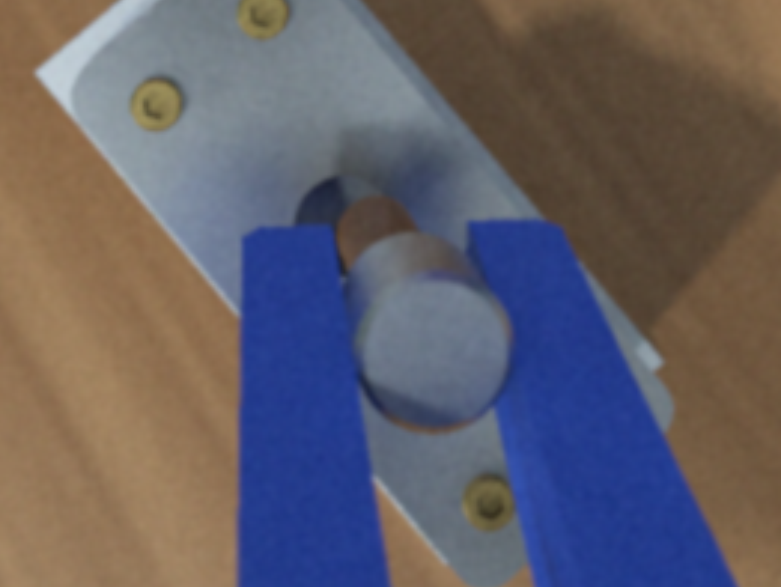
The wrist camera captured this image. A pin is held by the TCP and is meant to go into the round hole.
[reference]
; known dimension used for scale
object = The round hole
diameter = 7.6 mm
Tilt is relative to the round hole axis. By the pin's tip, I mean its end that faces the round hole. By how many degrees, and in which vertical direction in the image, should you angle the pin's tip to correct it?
3° down
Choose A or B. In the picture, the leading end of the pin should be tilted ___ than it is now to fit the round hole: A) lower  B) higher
A
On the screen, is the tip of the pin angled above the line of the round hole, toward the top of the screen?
Yes
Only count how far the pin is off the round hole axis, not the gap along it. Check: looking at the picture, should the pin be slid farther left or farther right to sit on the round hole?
Farther left
